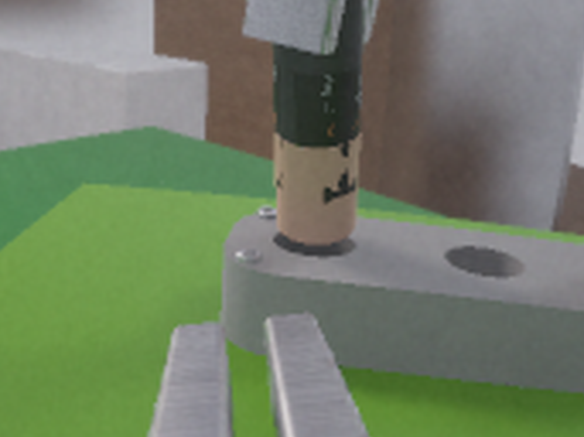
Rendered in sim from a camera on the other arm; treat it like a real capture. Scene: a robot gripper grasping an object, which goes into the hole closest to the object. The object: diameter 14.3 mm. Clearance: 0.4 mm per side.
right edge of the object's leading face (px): (356, 225)
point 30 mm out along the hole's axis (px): (327, 77)
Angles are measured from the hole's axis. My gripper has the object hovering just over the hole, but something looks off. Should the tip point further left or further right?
Further left.
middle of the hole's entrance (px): (314, 241)
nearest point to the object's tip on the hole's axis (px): (316, 223)
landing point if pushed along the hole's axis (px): (314, 241)
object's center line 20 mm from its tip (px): (317, 123)
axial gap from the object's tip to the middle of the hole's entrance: 3.5 mm
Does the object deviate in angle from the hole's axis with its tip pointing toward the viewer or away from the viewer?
away
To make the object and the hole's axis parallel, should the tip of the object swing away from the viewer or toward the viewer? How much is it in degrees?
toward, 15 deg
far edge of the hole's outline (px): (315, 228)
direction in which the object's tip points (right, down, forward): [0.05, 0.77, 0.64]
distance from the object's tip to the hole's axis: 0.1 mm
